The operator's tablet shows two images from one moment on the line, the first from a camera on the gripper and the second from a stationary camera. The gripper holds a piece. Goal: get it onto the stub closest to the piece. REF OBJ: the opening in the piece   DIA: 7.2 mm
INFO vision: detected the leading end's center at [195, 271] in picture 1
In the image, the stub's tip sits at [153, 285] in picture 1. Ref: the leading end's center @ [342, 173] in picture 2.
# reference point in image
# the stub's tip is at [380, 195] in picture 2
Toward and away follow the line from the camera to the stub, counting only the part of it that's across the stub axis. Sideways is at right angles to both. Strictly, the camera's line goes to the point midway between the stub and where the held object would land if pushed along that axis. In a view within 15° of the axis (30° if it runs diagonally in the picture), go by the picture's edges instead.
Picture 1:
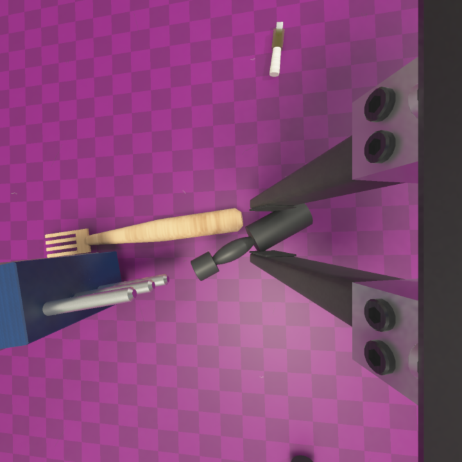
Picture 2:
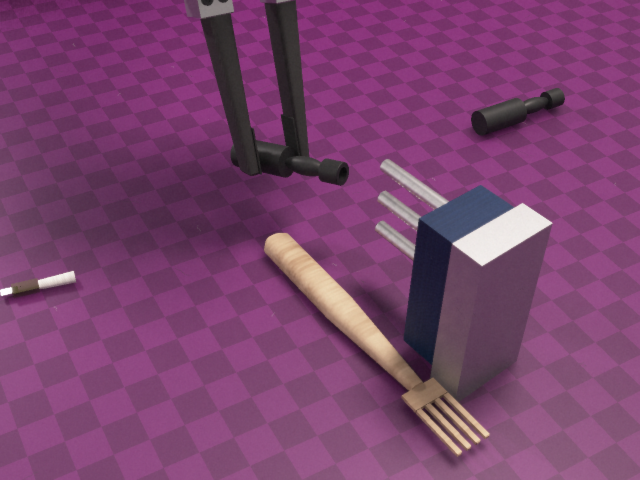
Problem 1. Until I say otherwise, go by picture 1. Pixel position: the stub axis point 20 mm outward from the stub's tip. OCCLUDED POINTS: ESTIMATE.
[188, 279]

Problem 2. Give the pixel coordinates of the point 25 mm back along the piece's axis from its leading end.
[237, 248]

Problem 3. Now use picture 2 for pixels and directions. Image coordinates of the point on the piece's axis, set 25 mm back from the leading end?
[302, 165]

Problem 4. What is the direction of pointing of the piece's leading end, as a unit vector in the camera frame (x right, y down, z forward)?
[0.82, 0.21, -0.53]

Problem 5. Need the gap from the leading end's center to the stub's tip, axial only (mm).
25

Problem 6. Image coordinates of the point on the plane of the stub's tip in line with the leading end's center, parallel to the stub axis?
[375, 198]

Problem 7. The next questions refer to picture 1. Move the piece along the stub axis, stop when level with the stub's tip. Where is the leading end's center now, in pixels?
[152, 279]

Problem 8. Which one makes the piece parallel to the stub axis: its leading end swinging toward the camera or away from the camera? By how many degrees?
11° away

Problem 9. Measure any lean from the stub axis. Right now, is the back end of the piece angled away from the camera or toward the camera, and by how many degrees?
Away from the camera, 11 degrees

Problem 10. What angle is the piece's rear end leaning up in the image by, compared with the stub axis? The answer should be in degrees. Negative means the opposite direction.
19

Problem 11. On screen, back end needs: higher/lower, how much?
Lower, 19°

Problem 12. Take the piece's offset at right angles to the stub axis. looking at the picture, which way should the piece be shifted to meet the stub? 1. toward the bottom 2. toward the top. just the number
1

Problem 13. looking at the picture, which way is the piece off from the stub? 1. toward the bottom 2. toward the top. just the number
2
